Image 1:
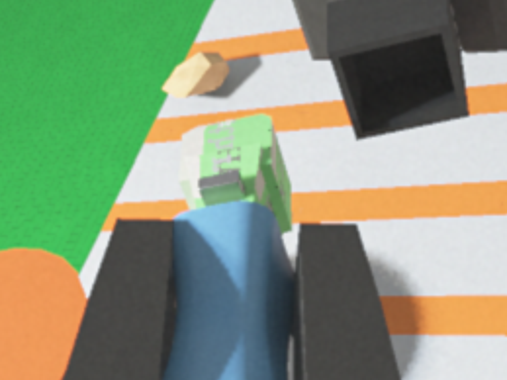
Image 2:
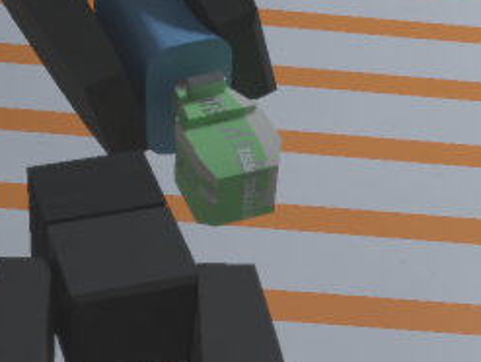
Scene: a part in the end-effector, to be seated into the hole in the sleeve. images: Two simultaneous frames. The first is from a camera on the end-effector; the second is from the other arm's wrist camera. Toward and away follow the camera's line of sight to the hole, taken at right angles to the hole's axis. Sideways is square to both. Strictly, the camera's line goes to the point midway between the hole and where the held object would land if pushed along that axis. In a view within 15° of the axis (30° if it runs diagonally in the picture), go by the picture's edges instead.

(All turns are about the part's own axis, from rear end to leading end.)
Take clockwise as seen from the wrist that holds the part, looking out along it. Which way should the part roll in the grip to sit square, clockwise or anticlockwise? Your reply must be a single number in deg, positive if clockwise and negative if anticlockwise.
+16.0
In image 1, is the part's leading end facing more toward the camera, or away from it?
away
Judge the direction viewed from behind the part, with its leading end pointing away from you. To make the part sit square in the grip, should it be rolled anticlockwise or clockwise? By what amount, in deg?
clockwise, 16.0 degrees
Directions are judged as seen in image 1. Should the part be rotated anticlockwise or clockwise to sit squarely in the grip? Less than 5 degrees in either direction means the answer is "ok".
clockwise
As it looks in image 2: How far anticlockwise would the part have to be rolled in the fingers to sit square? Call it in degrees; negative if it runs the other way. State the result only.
+16.0
